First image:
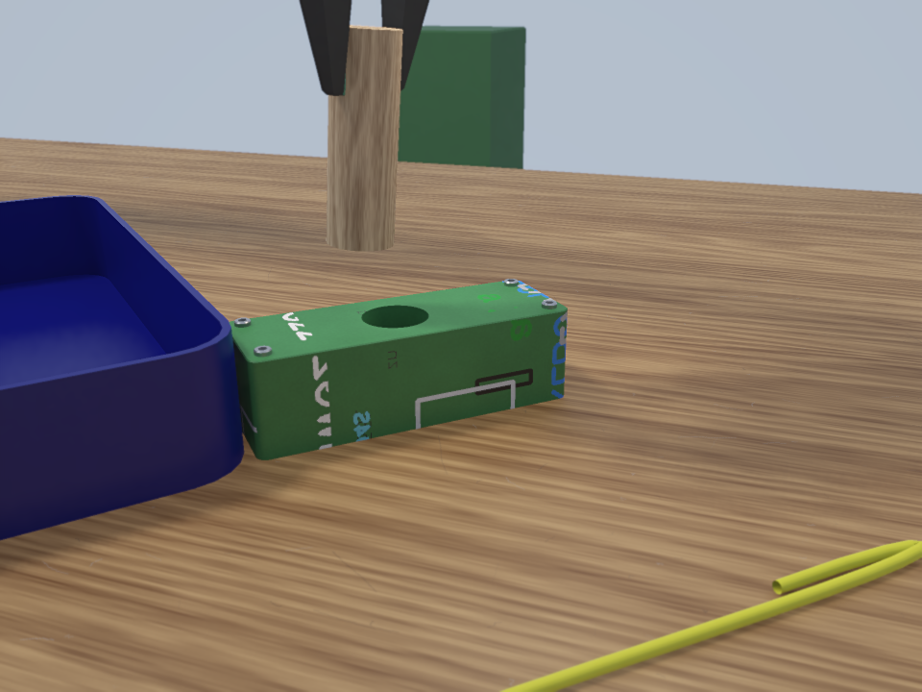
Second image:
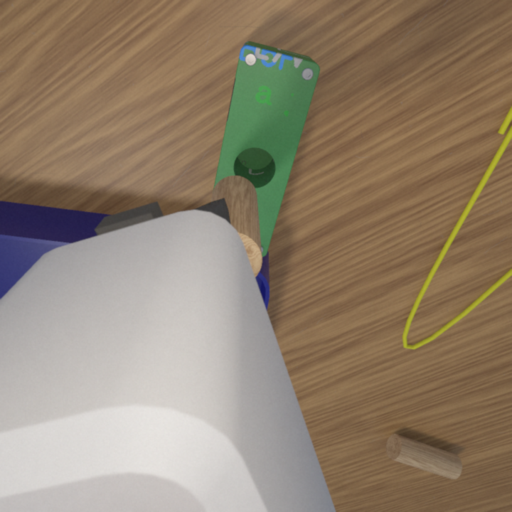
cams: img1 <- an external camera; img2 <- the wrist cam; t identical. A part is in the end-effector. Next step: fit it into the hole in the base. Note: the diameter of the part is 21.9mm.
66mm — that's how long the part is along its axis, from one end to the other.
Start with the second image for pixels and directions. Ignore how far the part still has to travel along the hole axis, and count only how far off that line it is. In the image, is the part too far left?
Yes

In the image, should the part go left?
No

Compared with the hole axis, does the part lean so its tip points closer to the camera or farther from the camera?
Farther

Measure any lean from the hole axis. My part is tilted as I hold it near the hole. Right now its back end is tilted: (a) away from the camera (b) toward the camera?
b

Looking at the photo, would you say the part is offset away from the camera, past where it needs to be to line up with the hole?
Yes

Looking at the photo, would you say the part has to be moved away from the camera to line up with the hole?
No

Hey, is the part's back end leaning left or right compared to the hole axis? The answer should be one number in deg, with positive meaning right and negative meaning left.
2

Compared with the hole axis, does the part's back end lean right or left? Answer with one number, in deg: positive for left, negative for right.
-2
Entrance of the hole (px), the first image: (395, 316)
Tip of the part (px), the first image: (360, 242)
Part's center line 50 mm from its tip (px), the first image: (364, 82)
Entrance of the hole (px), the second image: (254, 168)
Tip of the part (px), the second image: (234, 197)
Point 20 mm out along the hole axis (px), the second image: (253, 181)
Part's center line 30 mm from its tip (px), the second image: (233, 220)
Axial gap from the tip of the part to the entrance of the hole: 24.3 mm
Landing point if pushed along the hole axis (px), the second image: (237, 179)
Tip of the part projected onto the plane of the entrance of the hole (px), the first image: (363, 313)
